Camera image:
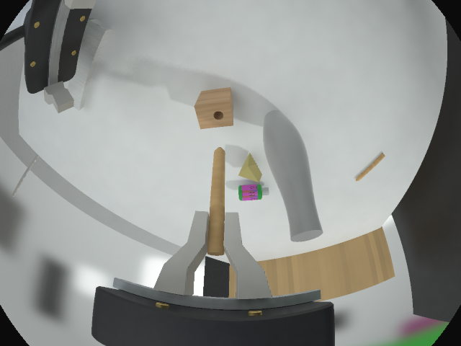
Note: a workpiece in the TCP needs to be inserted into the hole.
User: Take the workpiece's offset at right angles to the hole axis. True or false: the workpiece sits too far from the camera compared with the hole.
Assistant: True
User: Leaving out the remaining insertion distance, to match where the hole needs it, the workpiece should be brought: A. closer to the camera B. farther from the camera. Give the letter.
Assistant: A
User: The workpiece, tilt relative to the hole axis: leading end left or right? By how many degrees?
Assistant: 2° left
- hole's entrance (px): (218, 115)
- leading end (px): (219, 148)
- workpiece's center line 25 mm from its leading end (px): (218, 171)
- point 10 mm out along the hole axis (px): (217, 121)
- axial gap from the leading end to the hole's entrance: 33.8 mm
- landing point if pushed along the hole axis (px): (222, 125)
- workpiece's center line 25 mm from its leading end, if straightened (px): (217, 171)
